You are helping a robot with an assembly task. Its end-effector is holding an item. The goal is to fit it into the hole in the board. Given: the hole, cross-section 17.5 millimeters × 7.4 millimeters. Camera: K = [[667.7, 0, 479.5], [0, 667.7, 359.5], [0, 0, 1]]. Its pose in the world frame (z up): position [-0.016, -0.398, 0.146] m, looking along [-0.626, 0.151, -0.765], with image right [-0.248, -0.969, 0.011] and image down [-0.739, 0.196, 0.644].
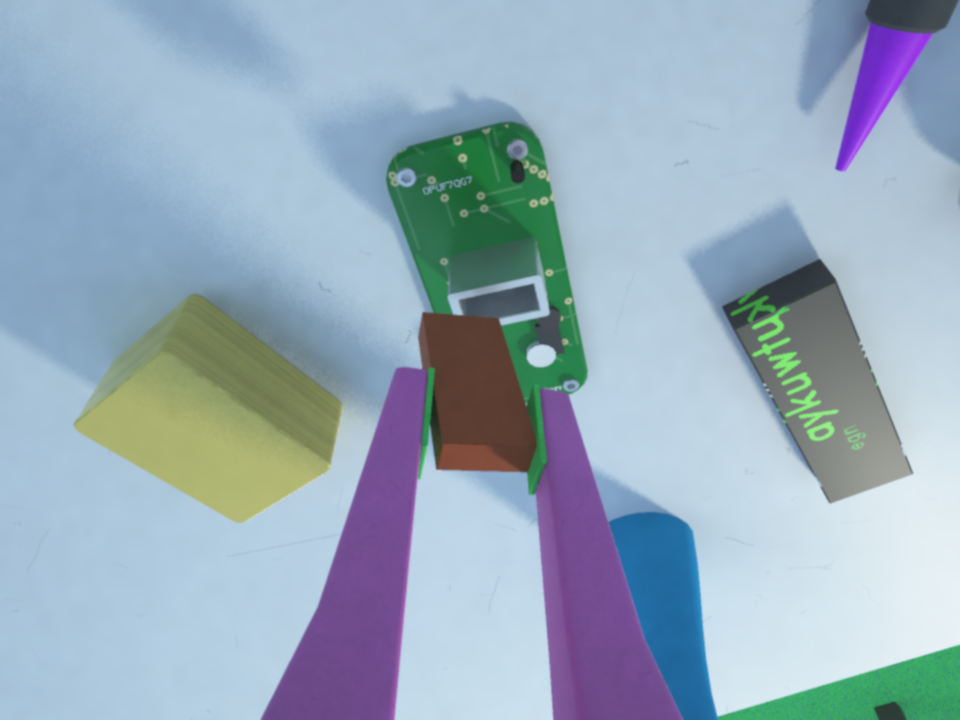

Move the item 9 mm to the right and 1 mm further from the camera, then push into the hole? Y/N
No. Tilt the item's back end 8.1° to the left and 2.4° further from the camera, pivoting on its tip. Twist it 25.8° anticlockwise, as seen from its back end. Then make that move, and push it straight in.

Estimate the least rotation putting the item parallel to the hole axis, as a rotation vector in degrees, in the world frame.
[-8, 0, 0]

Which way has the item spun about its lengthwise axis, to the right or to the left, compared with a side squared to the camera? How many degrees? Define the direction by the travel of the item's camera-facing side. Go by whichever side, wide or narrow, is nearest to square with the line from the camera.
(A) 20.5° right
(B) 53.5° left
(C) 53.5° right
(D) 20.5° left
A

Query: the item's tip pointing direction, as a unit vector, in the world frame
[-0.01, 0.15, -0.99]
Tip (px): (458, 327)
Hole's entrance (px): (499, 305)
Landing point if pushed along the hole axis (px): (458, 302)
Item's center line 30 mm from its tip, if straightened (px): (456, 426)
